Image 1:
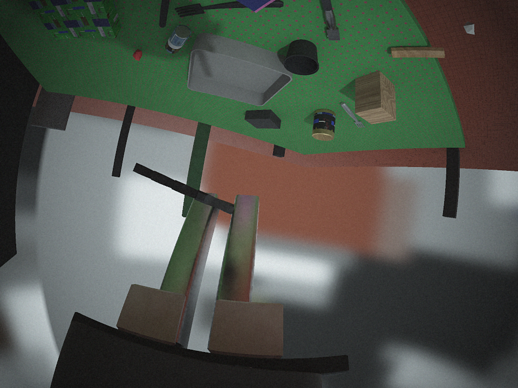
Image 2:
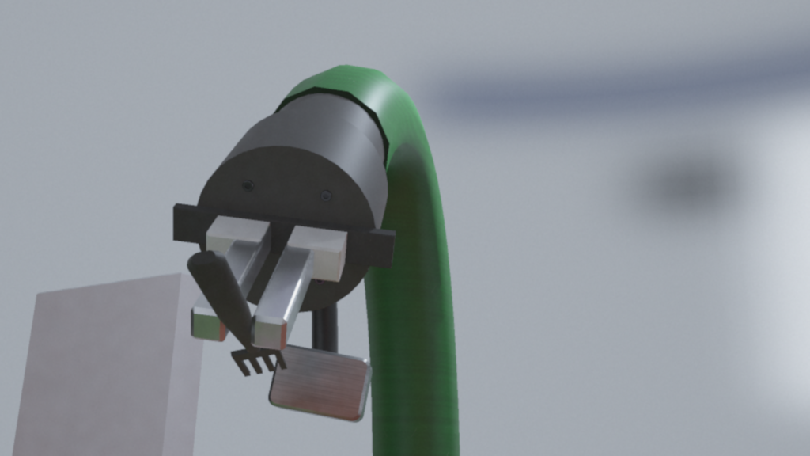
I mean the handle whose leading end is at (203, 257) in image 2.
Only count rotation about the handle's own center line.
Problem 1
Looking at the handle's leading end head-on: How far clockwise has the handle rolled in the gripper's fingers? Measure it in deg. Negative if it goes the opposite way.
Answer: -19

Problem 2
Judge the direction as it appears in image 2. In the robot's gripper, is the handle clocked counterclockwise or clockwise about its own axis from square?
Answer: Counterclockwise

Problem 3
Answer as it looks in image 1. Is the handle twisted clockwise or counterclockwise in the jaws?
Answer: Clockwise

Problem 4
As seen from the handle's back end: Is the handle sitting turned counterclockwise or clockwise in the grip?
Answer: Clockwise
